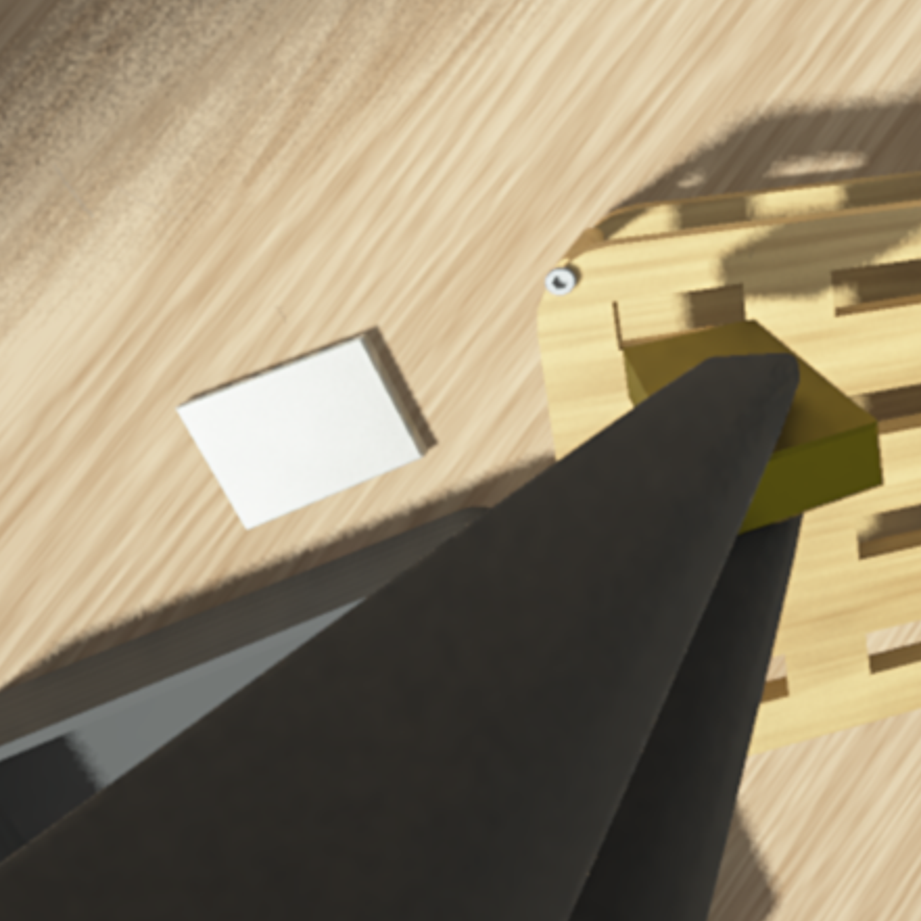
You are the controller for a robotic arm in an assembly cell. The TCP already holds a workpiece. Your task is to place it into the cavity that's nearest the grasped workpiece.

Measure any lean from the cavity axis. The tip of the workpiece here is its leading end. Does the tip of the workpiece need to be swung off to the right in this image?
Yes.
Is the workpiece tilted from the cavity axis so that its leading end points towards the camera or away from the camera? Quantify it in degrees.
Away, 7°
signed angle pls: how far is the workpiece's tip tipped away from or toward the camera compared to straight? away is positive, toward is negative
+7°
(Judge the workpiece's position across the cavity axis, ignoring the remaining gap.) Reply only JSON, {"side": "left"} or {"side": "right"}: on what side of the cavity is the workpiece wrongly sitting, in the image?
{"side": "right"}
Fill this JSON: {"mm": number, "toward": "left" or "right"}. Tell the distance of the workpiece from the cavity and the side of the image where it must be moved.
{"mm": 3.3, "toward": "left"}
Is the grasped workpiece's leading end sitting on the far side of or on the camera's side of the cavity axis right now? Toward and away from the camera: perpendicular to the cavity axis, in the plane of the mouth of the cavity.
Far side
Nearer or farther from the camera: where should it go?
nearer
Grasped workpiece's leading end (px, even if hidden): (692, 355)
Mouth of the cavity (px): (681, 316)
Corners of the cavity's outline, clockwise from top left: (611, 301), (742, 282), (748, 331), (618, 351)
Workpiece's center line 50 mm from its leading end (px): (768, 450)
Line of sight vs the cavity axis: 18°
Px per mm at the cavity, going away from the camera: 4.9
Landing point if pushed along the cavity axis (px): (696, 326)
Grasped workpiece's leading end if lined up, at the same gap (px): (675, 344)
